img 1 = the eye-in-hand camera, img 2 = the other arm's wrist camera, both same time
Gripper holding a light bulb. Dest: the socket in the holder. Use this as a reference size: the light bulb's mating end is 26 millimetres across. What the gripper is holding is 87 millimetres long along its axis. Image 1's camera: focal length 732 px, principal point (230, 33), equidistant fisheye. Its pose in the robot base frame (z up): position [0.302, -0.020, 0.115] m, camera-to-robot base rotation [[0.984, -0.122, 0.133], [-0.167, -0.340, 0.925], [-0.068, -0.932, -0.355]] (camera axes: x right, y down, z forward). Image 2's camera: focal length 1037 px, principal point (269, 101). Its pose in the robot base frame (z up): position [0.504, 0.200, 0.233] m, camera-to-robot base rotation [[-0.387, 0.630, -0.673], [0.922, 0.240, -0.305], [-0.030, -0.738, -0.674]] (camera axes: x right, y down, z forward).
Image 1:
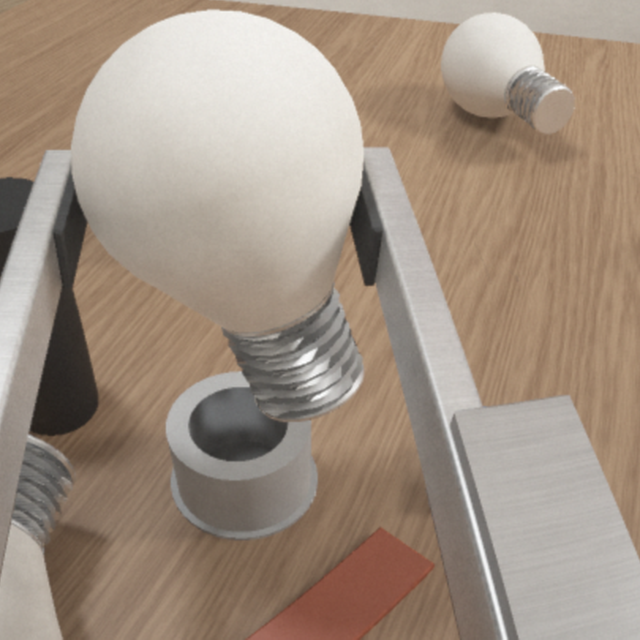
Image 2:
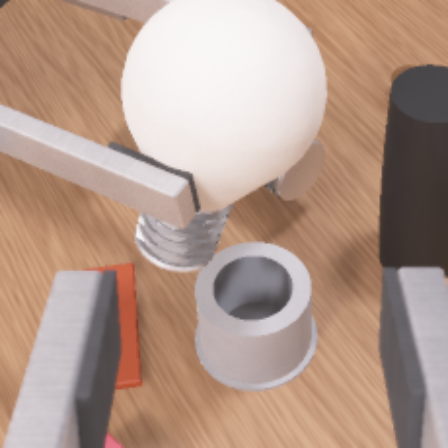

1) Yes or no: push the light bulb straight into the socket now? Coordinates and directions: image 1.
No. Swing the light bulb's tail end 16° to the right and 11° toward the viewer, pivoting on its bottom. Move the light bulb 18.0 mm to the left and 15.4 mm away from the viewer. Then slide it straight in.
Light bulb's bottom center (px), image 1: (311, 386)
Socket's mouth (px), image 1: (238, 422)
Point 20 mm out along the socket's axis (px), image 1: (233, 374)
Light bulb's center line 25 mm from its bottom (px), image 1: (274, 298)
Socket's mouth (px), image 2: (252, 287)
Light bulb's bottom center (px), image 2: (174, 244)
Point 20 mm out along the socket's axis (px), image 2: (250, 248)
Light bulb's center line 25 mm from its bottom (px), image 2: (194, 182)
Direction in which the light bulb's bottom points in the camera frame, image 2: [-0.28, 0.79, 0.54]
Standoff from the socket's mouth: 31.0 mm
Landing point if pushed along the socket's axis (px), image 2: (183, 305)
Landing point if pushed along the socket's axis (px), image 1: (310, 464)
